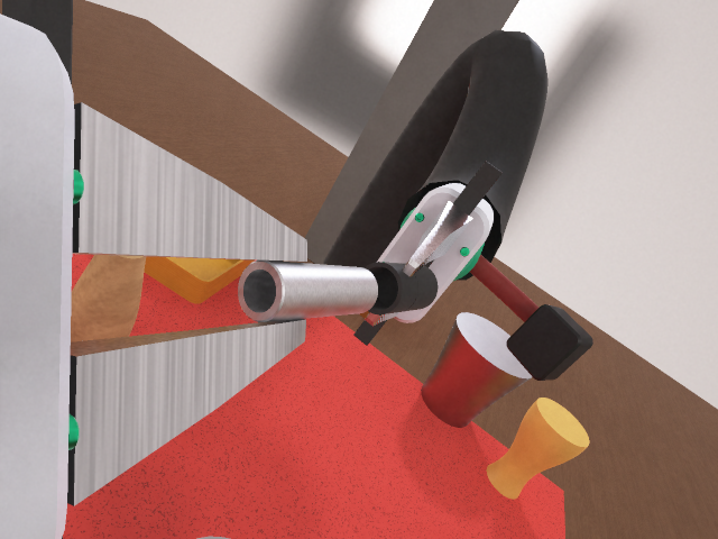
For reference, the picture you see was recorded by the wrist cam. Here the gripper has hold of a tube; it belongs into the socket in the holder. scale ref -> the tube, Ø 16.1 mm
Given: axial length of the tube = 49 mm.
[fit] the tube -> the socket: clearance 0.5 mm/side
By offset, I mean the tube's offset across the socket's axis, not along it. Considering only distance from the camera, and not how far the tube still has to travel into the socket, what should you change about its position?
Move it farther from the camera
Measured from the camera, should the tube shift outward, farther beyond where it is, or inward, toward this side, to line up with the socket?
Outward
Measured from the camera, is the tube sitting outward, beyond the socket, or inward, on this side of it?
Inward
